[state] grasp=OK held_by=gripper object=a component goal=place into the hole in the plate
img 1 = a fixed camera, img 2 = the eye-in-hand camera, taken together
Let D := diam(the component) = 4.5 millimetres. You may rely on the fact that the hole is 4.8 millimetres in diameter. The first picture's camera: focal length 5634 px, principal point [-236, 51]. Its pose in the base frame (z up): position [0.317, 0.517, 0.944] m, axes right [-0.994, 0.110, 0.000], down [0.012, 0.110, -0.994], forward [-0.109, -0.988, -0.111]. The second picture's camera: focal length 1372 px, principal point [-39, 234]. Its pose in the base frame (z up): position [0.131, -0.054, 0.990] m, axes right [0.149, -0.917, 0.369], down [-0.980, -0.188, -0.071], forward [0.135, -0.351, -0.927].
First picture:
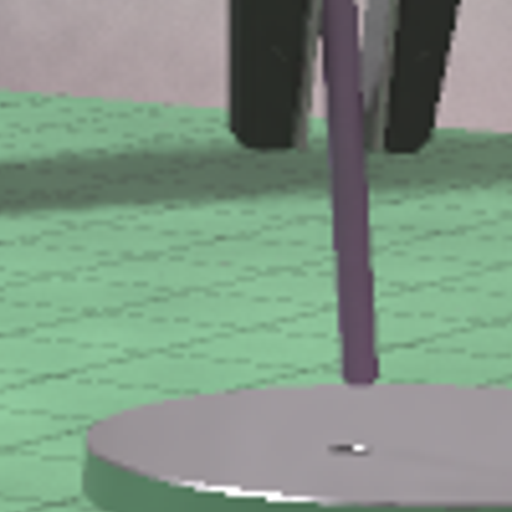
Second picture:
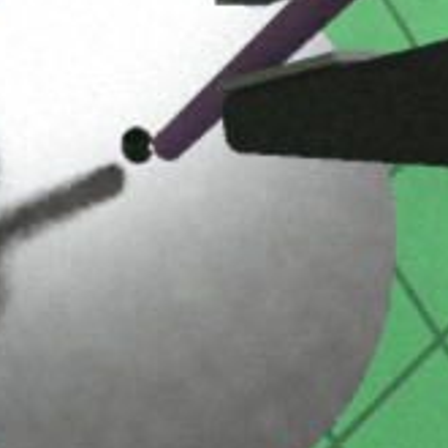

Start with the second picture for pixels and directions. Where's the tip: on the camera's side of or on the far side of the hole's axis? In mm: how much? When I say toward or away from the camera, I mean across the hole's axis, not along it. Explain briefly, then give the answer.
The second picture: tip at [166, 146], hole at [137, 145]
The first picture: tip at [360, 382], hole at [349, 450]
Let g be the gap along the axis, d the offset away from the second picture's camera, and s the offset downward in the second picture
s ≈ 1.2 mm
In the second picture it looks 3.7 mm out along the axis: 0.5 g + 0.87 d - 0.01 s = 3.7
In the first picture it looks 8.2 mm out along the axis: 0.98 g + 0.14 d + 0.11 s = 8.2
Solving: g = 8.3 mm, d = -0.5 mm
=> Camera's side, 0.5 mm

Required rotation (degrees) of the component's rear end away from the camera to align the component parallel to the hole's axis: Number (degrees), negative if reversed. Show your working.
Tip at [166, 146]
30 mm back along its center line: [247, 70]
If it were straight, that would be at [299, 112]
The difference has a component of 34.7 px towards the camera
At about 7.29 px/mm, that's 34.7 / 7.29 = 4.8 mm
Its rear end leans asin(4.8 / 30) = 9° that way, so its tip points away from the camera
=> +9

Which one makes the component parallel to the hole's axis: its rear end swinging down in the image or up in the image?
Down
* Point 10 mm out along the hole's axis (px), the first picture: [350, 368]
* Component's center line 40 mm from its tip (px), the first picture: [342, 73]
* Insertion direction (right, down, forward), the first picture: [0.00, 0.99, 0.11]
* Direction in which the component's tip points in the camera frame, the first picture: [0.09, 0.93, 0.35]
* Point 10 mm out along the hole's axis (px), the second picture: [173, 135]
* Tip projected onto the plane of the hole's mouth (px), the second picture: [136, 154]
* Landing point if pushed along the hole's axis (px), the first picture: [359, 449]

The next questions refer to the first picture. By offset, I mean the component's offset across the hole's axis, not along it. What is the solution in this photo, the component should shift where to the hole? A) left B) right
A

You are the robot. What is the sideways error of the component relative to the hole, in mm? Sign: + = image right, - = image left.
+1.3 mm

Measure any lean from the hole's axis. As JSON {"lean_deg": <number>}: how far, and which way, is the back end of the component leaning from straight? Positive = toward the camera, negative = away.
{"lean_deg": 14}
